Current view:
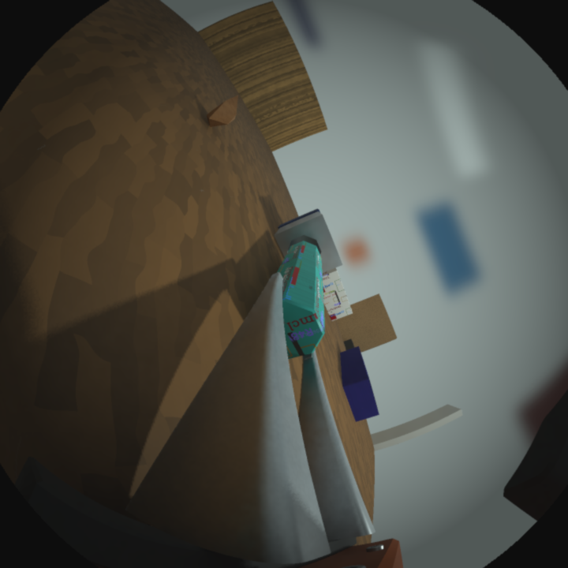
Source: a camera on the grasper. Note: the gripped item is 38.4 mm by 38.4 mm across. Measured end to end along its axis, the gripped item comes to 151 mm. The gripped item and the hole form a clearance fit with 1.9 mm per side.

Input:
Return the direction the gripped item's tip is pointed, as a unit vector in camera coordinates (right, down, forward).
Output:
[0.12, -0.40, 0.91]
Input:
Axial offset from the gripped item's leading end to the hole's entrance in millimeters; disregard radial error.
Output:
Can't tell exactly from nearly end-on: probably 12 to 41 mm. A look from the side would help.
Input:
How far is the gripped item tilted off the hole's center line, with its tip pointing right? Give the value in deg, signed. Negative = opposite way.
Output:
3.7
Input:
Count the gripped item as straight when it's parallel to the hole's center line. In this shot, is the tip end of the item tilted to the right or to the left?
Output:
It's tilted to the right.
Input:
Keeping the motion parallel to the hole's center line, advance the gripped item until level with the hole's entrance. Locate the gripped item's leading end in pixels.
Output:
(303, 251)
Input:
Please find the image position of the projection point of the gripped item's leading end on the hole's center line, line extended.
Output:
(304, 257)
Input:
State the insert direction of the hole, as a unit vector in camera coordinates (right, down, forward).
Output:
[0.05, -0.41, 0.91]
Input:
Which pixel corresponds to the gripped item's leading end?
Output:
(303, 257)
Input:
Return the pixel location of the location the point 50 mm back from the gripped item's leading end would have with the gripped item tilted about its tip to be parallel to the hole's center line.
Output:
(304, 271)
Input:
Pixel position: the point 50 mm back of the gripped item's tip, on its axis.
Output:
(300, 271)
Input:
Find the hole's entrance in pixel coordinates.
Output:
(304, 251)
